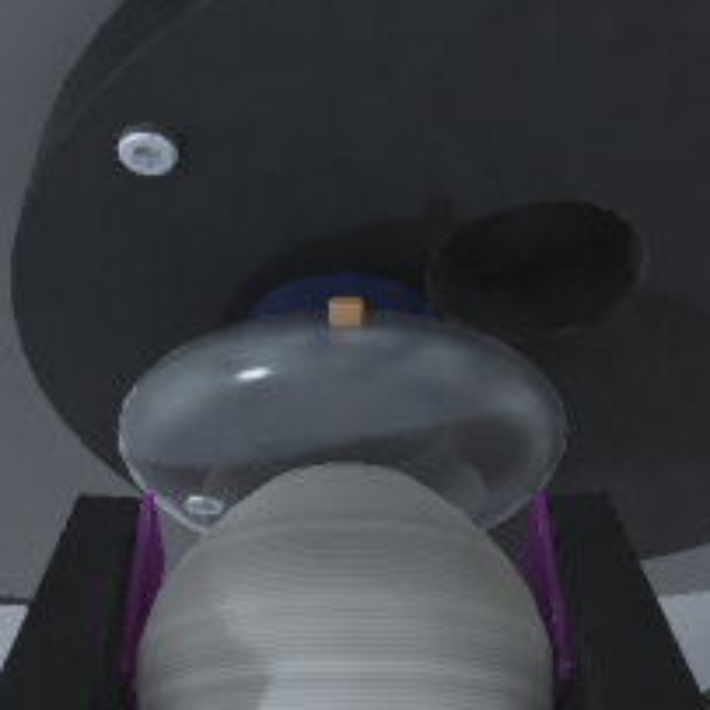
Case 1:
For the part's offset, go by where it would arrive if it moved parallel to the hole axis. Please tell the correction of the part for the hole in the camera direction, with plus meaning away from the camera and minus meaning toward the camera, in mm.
-6.3 mm
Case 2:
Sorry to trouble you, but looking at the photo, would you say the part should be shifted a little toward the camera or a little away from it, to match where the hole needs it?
toward
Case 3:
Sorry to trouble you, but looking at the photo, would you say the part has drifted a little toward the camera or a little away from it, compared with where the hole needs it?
away
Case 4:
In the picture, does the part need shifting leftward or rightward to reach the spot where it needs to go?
It needs shifting rightward.
